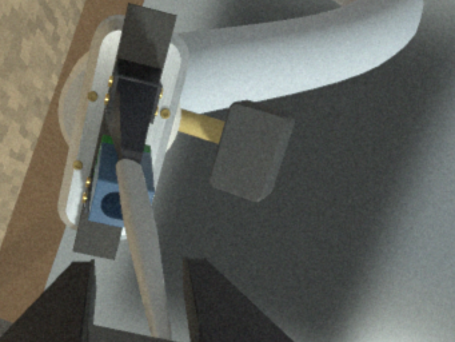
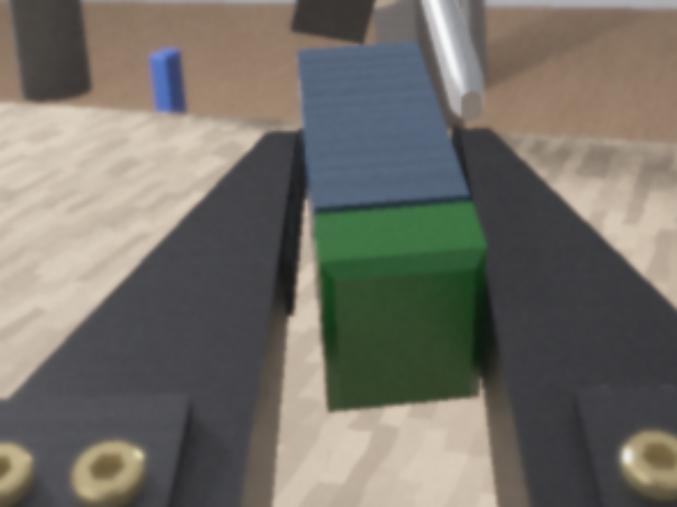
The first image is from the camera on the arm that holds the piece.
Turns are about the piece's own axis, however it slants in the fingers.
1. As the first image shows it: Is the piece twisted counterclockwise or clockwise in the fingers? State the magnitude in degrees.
Clockwise, 19 degrees
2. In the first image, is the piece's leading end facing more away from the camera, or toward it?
Away
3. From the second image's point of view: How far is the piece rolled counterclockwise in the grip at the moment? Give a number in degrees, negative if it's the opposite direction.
19
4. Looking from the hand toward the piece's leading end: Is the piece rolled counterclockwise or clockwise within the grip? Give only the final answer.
Clockwise
